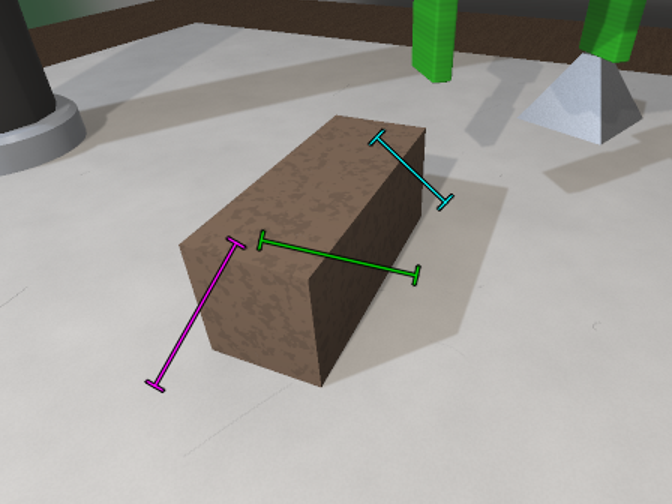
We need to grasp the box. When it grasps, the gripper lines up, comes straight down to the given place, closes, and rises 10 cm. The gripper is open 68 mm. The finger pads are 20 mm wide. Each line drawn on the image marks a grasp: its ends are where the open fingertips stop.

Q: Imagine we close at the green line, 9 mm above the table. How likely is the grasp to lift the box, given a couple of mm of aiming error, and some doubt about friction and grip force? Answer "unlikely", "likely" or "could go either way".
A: likely
